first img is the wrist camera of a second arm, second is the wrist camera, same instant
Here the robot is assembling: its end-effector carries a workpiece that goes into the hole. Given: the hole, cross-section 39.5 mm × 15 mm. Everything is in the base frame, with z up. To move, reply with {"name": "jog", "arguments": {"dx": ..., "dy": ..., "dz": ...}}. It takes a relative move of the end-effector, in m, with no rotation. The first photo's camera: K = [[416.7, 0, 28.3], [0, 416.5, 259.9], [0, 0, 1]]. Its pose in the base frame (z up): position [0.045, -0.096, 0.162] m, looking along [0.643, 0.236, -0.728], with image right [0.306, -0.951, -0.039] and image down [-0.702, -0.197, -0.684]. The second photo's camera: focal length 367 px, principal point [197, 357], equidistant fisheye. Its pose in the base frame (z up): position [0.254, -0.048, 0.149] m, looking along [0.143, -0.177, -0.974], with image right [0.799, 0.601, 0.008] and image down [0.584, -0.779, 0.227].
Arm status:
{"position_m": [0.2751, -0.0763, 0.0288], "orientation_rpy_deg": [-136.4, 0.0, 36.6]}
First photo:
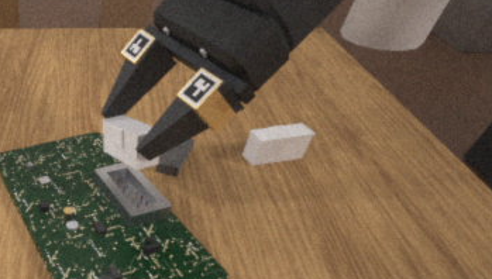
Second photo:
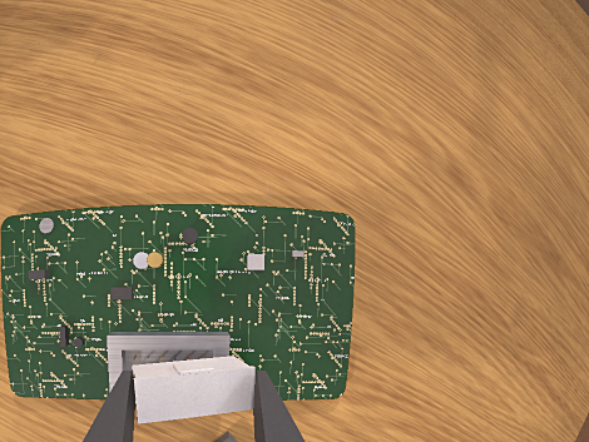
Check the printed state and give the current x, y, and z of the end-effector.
[0.2751, -0.0763, 0.0288]
